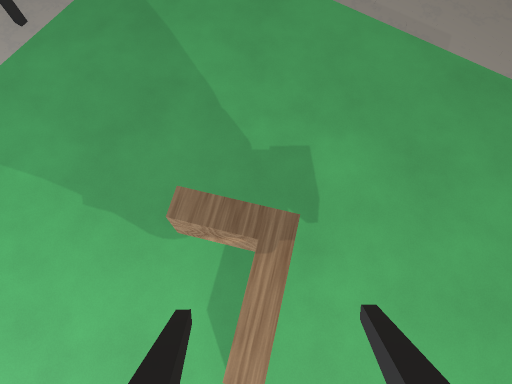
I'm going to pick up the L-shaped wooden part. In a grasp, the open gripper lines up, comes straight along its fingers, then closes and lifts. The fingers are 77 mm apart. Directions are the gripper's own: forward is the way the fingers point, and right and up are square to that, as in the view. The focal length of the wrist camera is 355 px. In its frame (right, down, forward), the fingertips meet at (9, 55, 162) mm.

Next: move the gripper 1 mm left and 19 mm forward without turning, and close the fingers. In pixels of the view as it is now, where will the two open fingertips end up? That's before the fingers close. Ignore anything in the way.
(195, 291) and (347, 287)

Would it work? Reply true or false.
false

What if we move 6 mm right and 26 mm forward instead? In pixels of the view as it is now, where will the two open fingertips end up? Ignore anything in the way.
(210, 283) and (357, 279)

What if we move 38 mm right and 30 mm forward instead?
(271, 278) and (414, 274)
